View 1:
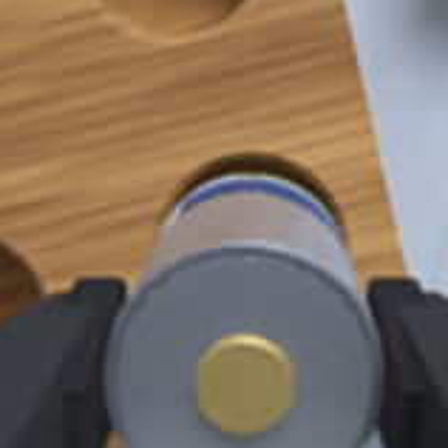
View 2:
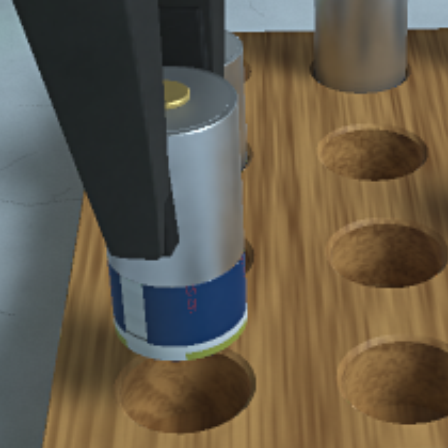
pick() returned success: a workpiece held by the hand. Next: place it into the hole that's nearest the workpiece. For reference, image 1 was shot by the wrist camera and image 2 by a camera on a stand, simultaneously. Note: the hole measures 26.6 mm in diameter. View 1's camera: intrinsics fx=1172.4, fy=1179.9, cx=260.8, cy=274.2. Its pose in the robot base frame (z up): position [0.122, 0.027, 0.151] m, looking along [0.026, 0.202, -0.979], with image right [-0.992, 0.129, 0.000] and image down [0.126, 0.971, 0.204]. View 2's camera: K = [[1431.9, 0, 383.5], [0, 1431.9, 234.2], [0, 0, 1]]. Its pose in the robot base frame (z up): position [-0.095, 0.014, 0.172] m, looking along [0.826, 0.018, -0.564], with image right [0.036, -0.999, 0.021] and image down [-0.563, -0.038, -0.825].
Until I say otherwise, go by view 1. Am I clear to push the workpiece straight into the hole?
Yes. It's lined up and straight, so push it straight in.
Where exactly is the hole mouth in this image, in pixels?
[250, 250]
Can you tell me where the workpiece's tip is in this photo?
[249, 271]
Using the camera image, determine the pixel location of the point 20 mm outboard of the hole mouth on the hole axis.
[249, 278]
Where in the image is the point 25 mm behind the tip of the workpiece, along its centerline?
[247, 317]
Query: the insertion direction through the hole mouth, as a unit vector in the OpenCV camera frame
[0.00, -0.20, 0.98]
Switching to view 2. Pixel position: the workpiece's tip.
[181, 320]
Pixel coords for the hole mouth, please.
[185, 385]
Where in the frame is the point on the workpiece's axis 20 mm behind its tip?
[175, 237]
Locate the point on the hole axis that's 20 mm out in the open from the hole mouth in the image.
[179, 307]
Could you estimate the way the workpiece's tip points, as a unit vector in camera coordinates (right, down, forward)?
[-0.02, 0.83, 0.56]
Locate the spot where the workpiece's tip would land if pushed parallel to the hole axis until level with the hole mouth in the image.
[186, 385]
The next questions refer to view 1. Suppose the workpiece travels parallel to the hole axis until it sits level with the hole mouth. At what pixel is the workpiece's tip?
[250, 248]
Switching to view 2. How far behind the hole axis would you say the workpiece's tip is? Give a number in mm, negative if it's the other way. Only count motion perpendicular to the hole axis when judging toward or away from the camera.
0
